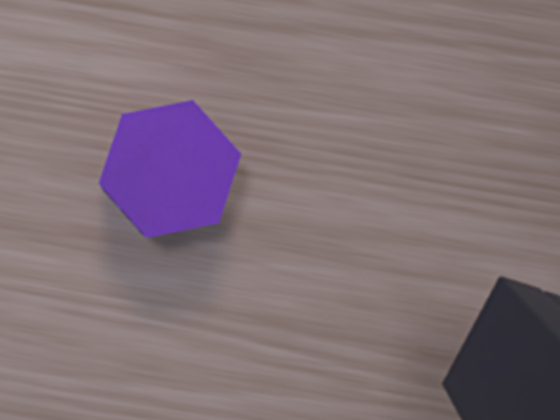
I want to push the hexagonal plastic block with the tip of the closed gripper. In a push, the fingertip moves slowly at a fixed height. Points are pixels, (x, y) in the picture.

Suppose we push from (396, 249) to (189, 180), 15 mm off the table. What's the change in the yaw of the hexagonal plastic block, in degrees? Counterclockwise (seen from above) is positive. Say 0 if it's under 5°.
0
